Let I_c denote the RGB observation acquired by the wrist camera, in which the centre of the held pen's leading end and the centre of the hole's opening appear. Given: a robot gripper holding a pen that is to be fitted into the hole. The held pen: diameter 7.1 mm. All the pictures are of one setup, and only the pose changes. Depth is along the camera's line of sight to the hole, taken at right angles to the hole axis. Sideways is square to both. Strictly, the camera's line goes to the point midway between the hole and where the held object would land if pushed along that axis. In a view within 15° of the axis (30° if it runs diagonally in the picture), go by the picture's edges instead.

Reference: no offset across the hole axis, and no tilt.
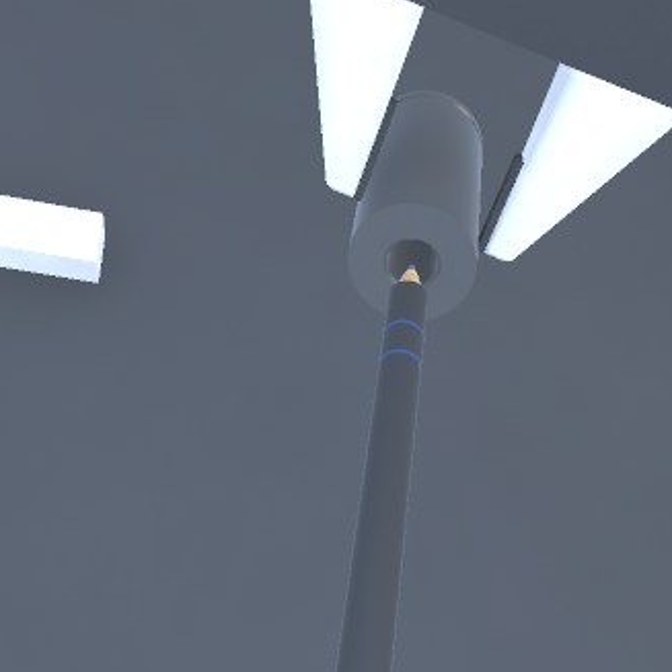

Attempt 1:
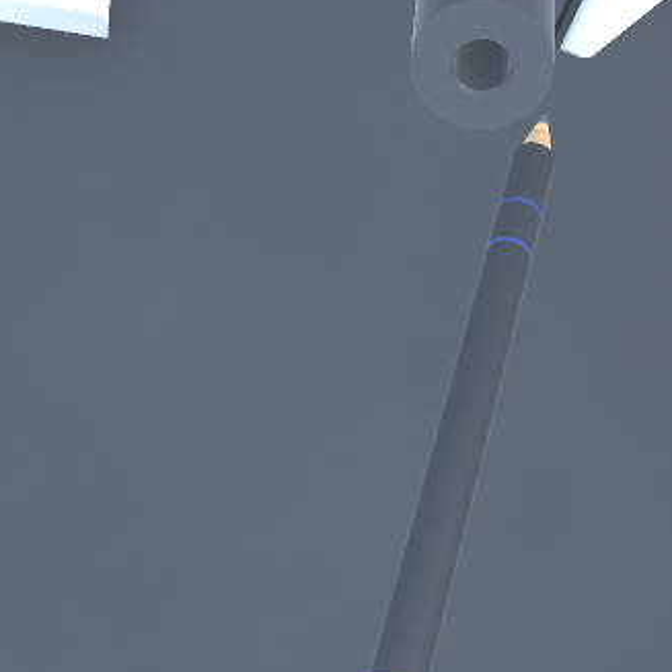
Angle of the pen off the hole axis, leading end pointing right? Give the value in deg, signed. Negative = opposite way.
9
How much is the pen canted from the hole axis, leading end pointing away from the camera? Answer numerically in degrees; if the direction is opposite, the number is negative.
0
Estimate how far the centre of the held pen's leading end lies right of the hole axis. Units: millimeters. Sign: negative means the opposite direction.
10.5
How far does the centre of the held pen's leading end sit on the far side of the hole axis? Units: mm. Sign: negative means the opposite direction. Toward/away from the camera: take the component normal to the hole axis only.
1.4

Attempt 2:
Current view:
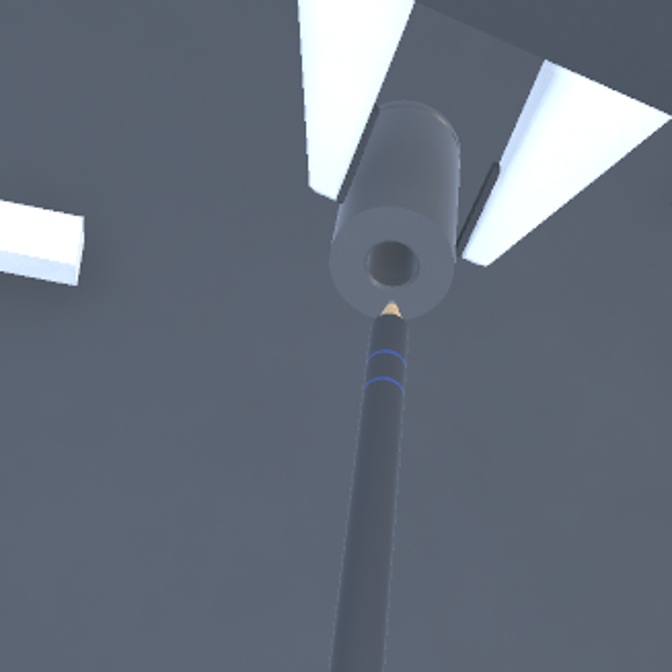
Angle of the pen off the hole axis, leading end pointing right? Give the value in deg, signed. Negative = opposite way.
-1
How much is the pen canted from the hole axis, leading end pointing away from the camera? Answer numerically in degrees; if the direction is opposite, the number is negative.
2
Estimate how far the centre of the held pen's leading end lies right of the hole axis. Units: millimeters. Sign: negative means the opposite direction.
1.0
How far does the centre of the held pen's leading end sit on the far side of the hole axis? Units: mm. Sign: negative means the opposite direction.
3.4

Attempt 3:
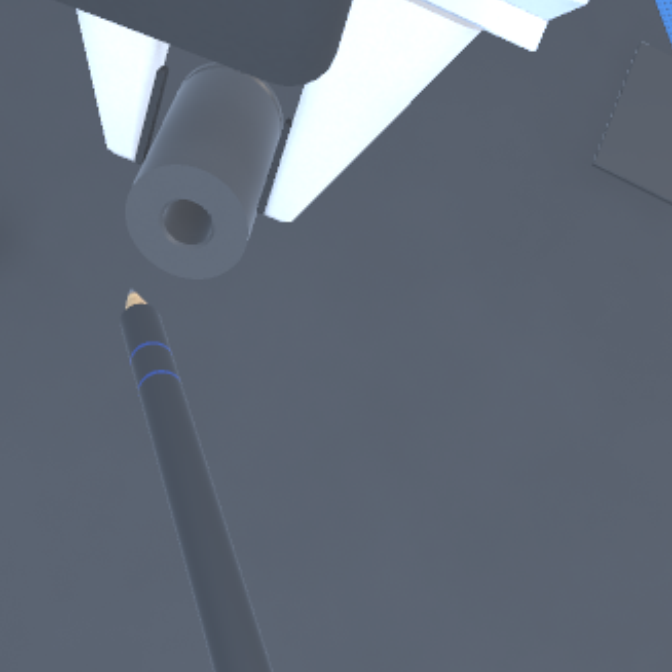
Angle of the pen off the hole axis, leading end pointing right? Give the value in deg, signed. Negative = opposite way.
-18
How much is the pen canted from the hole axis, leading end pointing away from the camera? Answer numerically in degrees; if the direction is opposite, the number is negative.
11
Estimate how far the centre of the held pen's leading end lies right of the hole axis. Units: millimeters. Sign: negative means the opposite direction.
-4.6
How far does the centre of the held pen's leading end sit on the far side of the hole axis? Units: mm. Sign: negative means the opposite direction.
3.6

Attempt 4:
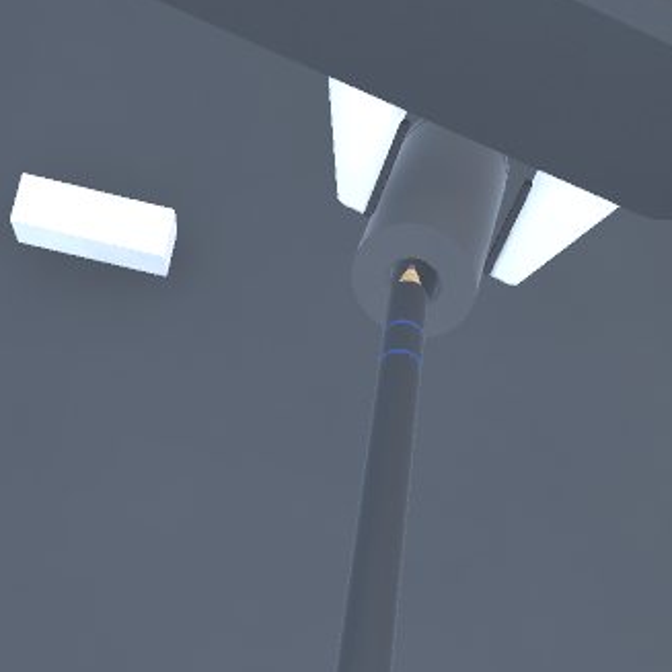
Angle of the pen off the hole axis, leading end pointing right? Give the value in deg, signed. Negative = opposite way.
-6
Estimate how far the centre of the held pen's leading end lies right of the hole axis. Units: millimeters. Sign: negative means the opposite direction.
-1.3
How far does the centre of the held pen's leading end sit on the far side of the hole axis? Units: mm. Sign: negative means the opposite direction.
-4.0

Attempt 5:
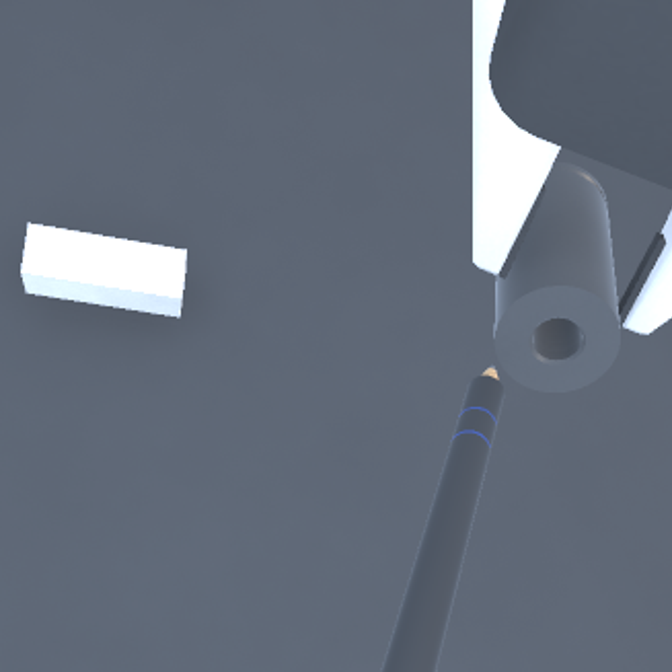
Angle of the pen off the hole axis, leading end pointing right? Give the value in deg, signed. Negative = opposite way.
6
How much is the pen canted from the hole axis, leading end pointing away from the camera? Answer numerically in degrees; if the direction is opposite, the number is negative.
10
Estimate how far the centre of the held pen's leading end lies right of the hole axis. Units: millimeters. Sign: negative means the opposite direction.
-12.4
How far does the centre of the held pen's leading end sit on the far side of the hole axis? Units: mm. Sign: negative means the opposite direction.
5.3

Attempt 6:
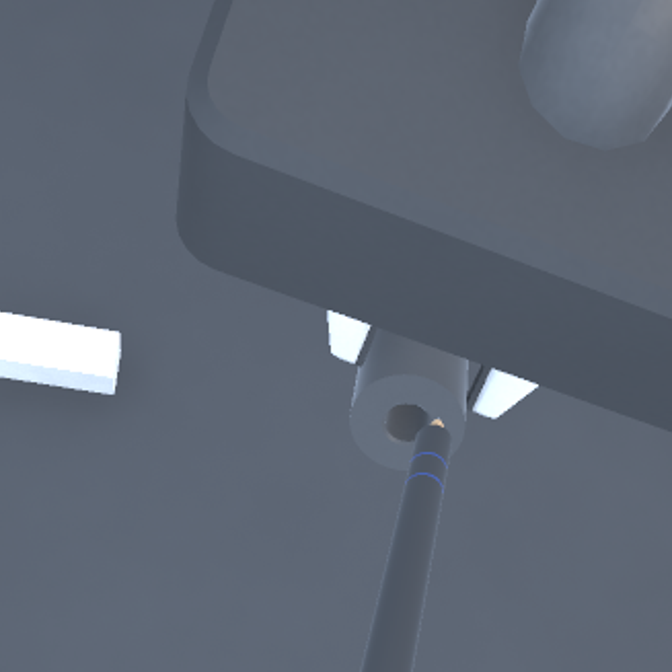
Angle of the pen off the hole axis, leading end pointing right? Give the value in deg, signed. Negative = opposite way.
3
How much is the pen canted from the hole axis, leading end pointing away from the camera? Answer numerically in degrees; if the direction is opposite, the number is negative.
11
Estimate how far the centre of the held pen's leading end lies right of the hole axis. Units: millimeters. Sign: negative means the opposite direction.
6.2
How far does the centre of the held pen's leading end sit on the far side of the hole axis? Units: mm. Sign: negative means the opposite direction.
-4.9
